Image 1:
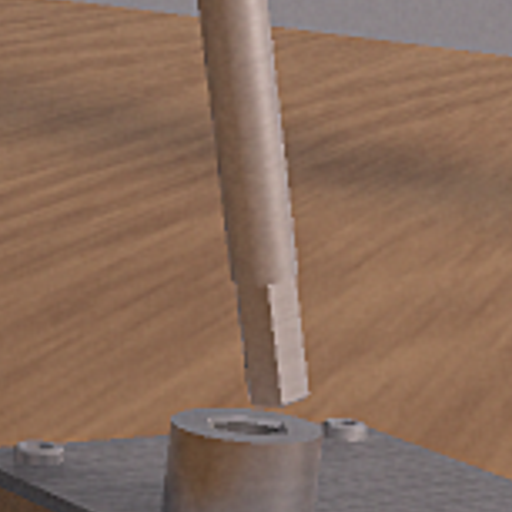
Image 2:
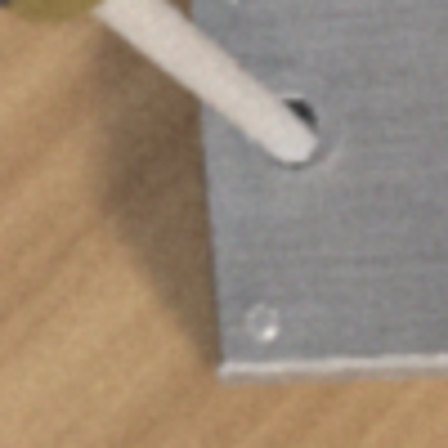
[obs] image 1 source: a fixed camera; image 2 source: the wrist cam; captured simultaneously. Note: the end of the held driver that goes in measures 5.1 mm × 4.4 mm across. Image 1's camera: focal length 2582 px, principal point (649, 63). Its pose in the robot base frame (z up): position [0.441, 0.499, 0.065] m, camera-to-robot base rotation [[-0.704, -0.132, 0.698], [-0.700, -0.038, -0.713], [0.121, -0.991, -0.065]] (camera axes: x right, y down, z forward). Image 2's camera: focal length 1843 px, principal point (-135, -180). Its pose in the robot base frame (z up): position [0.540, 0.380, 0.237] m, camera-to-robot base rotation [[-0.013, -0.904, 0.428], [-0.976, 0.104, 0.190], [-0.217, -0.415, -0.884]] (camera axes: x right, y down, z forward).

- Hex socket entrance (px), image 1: (247, 425)
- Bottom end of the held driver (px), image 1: (278, 397)
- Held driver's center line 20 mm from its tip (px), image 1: (249, 149)
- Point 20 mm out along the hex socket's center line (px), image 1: (275, 172)
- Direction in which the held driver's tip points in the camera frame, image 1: [0.07, 0.97, 0.25]
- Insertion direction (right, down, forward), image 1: [-0.12, 0.99, 0.07]
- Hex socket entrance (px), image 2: (292, 119)
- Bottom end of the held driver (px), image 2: (294, 143)
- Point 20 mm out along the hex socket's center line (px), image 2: (290, 69)
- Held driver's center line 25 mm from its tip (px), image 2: (226, 86)
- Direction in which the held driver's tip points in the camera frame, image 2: [0.47, 0.38, 0.80]
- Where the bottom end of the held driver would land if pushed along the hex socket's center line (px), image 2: (295, 149)
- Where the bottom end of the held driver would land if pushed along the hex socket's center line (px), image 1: (274, 435)
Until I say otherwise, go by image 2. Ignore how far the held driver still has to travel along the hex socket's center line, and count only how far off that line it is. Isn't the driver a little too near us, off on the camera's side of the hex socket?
Yes
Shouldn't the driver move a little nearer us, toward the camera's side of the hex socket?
No
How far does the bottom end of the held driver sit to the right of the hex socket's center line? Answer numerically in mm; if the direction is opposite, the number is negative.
0.2
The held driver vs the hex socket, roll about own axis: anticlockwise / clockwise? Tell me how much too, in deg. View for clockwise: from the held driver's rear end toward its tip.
0.0 deg
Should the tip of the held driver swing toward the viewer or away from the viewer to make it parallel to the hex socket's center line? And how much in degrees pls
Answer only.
0.9 deg toward
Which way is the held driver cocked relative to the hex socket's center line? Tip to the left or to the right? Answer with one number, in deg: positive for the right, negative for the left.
15.5
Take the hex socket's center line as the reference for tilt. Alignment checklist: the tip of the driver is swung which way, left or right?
right
